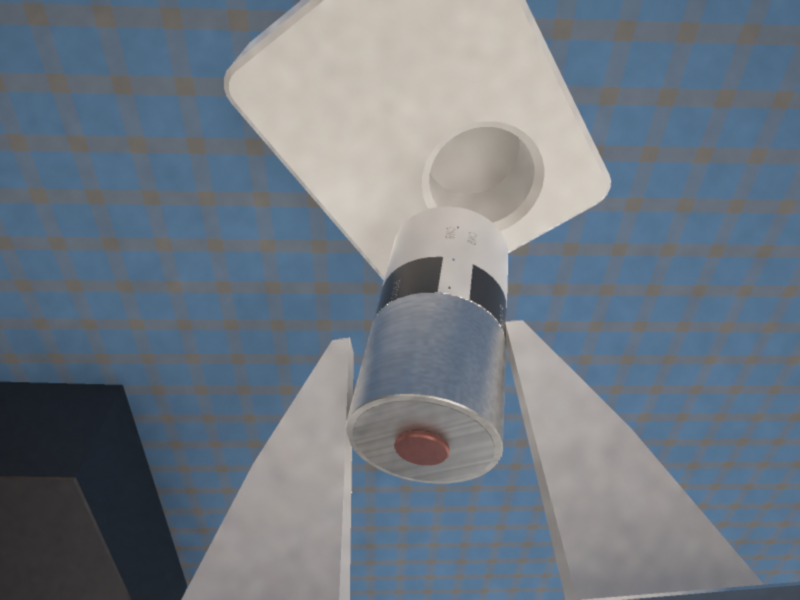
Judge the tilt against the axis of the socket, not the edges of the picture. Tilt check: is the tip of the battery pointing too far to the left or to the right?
right

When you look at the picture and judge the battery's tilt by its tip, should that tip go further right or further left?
The tip should go further left.

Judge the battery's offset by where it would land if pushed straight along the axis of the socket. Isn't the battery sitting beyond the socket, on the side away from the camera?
Yes

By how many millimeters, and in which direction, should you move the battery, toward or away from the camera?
4.6 mm toward the camera

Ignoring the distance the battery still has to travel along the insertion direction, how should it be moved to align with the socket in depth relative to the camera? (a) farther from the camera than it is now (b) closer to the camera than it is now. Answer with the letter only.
b

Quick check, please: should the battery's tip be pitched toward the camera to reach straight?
No

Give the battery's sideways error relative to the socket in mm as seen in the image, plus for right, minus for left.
-11.7 mm
